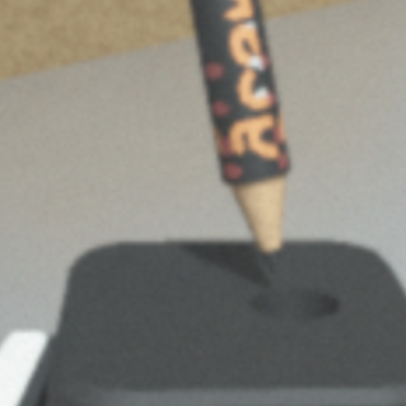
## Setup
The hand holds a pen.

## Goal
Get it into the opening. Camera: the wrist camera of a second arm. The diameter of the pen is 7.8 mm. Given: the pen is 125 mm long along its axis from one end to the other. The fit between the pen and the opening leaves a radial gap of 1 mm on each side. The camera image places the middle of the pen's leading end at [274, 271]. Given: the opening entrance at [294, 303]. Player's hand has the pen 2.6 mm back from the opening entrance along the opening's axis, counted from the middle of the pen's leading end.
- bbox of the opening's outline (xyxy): [249, 288, 340, 319]
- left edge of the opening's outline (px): [249, 302]
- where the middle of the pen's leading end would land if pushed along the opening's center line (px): [274, 295]
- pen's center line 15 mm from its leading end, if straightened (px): [277, 132]
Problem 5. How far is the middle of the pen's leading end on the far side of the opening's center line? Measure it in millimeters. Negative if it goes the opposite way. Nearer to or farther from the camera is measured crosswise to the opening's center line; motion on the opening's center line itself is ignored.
3
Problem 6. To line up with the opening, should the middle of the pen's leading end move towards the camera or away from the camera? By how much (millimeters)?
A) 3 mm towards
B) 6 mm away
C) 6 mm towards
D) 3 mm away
A
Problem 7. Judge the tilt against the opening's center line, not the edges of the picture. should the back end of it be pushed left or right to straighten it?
right
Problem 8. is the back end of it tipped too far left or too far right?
left
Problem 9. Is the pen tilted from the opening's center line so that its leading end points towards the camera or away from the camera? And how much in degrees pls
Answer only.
3 degrees towards
